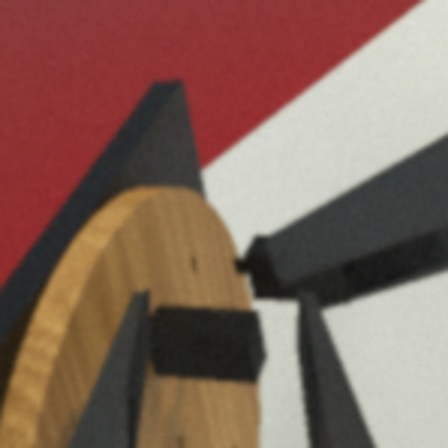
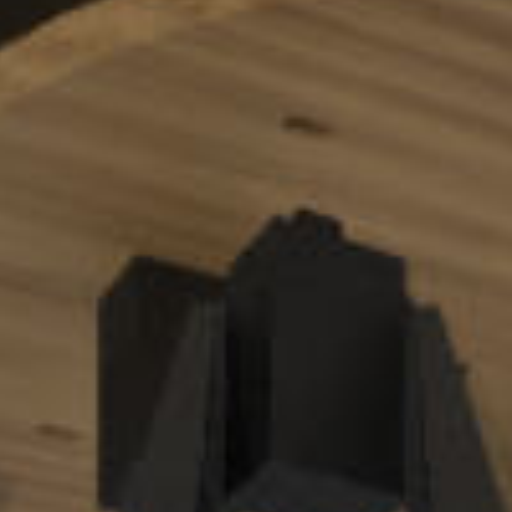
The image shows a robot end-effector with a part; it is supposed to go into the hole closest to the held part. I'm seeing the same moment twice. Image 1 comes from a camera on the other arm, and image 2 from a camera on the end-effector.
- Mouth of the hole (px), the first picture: (193, 264)
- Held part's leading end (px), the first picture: (235, 265)
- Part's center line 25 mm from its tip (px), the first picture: (338, 270)
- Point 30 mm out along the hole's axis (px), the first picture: (318, 270)
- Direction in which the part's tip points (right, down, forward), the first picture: [-0.92, 0.01, 0.39]
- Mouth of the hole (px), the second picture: (309, 129)
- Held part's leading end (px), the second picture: (317, 217)
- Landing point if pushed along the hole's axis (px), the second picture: (310, 127)
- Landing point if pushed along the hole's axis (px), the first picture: (194, 264)
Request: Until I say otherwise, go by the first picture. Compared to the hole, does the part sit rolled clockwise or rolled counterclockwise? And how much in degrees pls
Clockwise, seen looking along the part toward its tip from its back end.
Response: Can't tell exactly from this view: probably between 16 deg clockwise and 19 deg counterclockwise. A closer look or another angle would help.
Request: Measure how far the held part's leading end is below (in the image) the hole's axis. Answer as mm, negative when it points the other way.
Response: -0.1
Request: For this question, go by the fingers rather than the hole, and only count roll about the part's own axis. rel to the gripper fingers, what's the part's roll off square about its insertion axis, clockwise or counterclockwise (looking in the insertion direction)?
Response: clockwise
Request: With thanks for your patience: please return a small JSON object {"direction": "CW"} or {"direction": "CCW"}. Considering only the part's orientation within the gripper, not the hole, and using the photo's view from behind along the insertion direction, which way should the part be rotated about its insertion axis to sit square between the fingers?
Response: {"direction": "CCW"}
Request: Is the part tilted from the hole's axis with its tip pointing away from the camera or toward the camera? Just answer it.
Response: Away
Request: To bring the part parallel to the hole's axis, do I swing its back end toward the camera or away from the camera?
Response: Away
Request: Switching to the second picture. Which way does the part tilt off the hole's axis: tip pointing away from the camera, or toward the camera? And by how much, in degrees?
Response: Toward, 2 deg
